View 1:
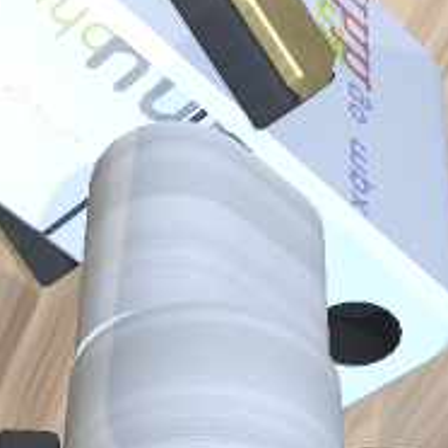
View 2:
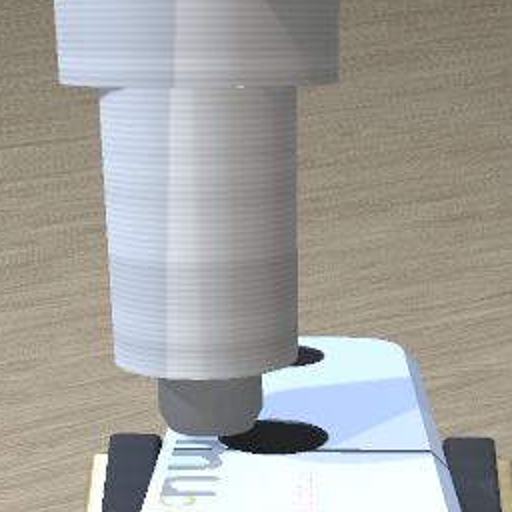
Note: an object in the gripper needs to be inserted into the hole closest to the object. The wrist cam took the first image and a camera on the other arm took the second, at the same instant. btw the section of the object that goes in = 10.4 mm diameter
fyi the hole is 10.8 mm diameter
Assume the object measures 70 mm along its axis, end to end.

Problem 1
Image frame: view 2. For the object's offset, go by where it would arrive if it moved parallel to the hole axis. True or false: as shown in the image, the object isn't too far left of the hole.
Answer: False
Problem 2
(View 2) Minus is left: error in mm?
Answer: -6.2 mm
